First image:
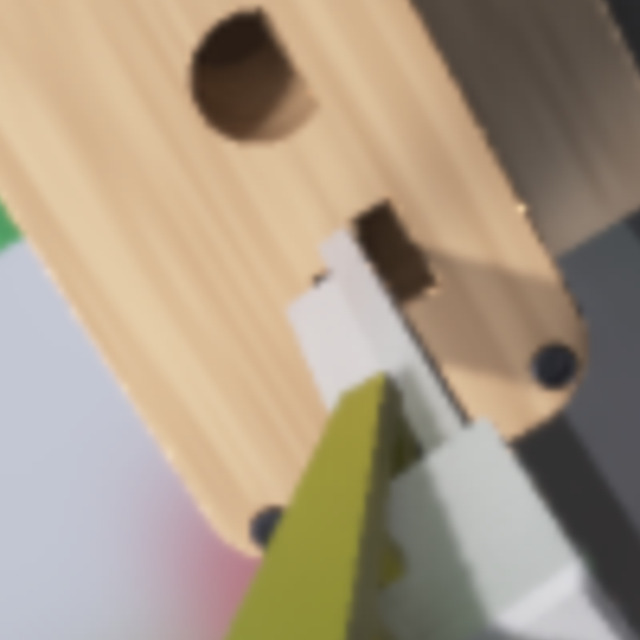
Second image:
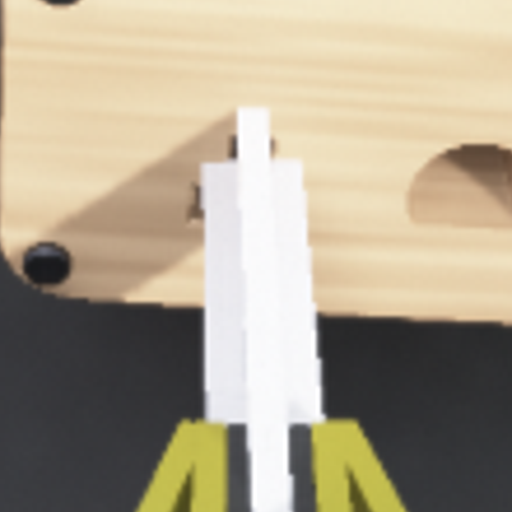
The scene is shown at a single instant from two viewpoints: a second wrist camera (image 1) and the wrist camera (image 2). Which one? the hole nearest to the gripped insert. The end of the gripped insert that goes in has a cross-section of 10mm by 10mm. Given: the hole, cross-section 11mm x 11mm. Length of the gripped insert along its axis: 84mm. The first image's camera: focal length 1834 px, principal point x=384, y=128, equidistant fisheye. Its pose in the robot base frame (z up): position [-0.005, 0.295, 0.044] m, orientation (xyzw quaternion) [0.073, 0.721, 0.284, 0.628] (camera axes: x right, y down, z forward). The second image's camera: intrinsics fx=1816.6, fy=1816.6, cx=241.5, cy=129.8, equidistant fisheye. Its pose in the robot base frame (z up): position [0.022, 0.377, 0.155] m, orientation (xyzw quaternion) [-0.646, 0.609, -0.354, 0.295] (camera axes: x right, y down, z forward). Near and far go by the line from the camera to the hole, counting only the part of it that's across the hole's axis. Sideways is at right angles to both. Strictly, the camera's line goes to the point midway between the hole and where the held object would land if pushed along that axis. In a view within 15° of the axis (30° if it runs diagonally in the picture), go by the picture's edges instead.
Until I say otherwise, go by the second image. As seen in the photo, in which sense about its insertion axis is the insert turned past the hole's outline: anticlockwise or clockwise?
anticlockwise

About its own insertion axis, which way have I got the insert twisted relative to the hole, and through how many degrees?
Counterclockwise, through 6 degrees.

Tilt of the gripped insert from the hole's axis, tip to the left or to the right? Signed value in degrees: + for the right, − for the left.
0

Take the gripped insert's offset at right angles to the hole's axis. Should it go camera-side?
No.

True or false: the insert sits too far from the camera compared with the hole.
False
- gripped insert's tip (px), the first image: x=332, y=291
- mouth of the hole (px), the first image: x=369, y=269
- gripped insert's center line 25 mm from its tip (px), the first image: x=375, y=375
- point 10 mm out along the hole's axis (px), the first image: x=387, y=299
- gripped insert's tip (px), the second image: x=252, y=149
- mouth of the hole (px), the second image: x=247, y=183
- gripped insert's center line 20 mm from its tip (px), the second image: x=258, y=276
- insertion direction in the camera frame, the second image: [-0.02, -0.58, 0.81]
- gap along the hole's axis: 0.2 mm
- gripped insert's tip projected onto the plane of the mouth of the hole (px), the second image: x=252, y=148
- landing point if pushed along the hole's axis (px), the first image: x=332, y=290
